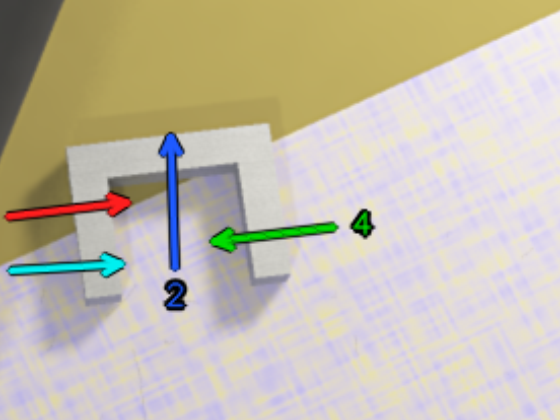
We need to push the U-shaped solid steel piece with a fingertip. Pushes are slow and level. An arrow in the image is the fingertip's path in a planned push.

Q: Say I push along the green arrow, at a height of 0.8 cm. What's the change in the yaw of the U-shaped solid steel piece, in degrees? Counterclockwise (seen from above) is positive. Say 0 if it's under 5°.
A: -20
